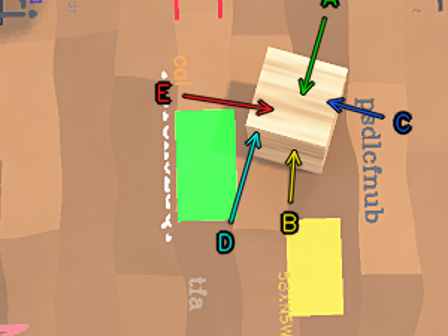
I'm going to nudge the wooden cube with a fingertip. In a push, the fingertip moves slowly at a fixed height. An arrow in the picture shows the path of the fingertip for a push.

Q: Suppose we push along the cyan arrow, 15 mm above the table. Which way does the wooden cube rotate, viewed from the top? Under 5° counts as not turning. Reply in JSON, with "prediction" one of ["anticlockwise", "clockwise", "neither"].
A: {"prediction": "clockwise"}
